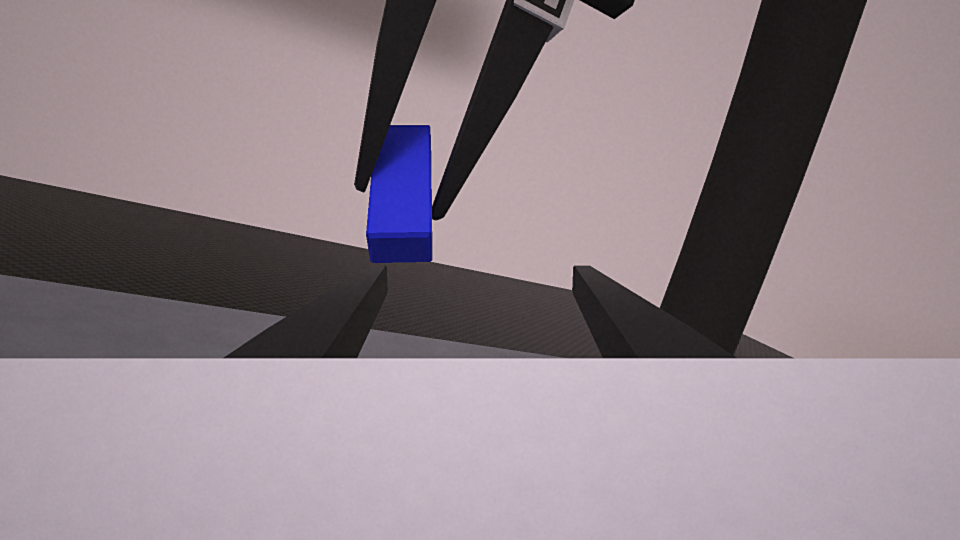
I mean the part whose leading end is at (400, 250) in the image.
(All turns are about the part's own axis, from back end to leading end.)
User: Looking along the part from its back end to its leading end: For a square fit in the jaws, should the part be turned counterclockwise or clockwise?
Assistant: Counterclockwise
